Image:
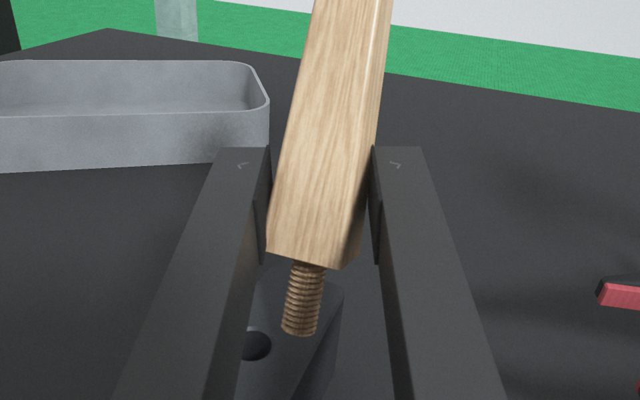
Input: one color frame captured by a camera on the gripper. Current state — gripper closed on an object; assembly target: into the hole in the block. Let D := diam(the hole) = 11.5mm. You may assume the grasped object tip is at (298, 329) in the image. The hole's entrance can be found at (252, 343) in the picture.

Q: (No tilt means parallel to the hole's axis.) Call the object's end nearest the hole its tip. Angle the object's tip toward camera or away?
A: away

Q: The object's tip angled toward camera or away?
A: toward

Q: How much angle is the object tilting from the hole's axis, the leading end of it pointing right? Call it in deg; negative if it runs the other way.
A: -7

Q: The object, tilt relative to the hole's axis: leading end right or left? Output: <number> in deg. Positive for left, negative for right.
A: 7

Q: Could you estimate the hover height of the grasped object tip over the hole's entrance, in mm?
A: 8 mm

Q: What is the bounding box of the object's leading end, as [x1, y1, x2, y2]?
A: [281, 322, 315, 337]

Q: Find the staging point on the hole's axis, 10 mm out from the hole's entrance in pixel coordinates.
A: (252, 317)

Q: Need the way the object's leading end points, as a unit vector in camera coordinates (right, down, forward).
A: [-0.17, 0.97, 0.15]

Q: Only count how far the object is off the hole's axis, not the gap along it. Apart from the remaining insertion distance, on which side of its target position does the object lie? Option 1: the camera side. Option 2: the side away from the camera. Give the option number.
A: 1

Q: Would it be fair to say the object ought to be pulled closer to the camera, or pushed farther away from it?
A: pushed

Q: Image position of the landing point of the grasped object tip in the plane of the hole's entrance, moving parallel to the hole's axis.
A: (296, 350)

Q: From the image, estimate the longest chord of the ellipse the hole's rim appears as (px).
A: 40 px

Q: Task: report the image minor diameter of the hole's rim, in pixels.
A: 30 px

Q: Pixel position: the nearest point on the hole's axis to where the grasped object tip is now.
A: (252, 322)

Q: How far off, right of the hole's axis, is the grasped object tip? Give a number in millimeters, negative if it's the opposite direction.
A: 13

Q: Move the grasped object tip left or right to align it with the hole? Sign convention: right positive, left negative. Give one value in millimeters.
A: -13

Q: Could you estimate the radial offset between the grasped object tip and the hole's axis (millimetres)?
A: 13 mm
